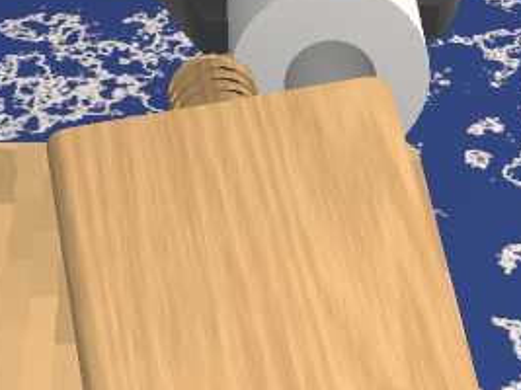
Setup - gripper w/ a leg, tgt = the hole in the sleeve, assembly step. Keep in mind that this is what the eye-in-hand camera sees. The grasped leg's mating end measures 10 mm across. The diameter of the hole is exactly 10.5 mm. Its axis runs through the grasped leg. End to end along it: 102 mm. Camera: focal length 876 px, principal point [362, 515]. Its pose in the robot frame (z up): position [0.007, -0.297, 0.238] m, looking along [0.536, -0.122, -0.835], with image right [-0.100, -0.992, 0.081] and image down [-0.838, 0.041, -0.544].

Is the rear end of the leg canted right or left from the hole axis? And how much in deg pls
Right, 8°

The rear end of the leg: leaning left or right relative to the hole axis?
Right

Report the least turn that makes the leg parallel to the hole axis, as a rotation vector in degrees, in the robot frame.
[0, 6, -8]

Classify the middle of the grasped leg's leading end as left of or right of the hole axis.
Left

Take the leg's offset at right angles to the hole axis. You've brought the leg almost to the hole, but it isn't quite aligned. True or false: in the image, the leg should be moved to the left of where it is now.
False

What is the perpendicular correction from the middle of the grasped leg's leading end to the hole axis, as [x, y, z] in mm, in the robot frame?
[0.0, -13.2, 0.0]

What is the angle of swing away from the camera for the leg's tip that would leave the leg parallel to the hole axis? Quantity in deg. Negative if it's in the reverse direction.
7

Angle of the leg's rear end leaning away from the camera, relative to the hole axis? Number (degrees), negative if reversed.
7

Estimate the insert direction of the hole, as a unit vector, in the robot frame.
[1.00, 0.00, 0.05]

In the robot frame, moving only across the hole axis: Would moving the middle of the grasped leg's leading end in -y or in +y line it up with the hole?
-y

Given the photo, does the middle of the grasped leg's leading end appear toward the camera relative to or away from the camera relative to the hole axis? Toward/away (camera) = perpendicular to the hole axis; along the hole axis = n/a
Toward

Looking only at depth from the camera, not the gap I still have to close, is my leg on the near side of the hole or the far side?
It's on the near side.
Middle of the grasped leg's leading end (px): [212, 90]
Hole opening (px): [330, 85]
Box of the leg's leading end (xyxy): [168, 52, 255, 125]
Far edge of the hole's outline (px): [331, 126]
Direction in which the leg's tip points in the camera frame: [-0.22, -0.90, 0.37]
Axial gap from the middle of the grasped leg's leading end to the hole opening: 1.3 mm
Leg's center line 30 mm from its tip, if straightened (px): [215, 292]
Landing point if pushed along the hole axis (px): [212, 83]
